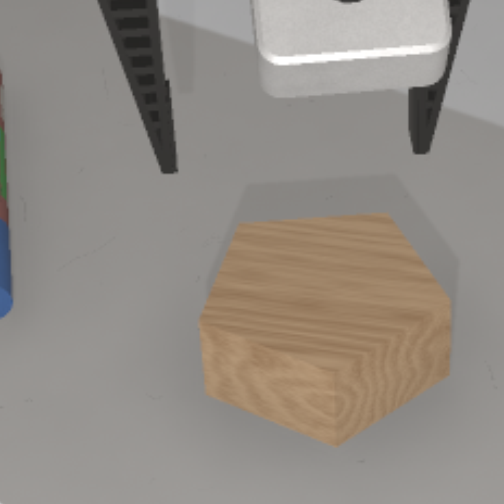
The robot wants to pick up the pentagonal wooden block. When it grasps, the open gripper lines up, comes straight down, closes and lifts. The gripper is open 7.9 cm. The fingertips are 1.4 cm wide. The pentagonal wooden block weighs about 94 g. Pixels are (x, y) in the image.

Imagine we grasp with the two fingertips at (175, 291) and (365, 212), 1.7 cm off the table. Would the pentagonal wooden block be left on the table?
Yes
